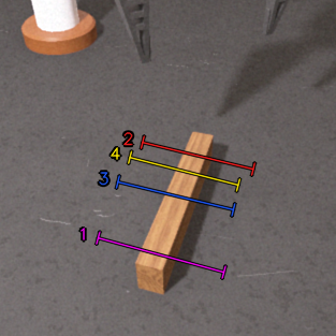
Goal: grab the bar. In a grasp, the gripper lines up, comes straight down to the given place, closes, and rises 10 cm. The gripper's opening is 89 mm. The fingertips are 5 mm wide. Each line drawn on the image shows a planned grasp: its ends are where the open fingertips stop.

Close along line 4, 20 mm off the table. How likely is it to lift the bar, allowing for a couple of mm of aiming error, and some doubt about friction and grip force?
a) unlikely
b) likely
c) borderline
b
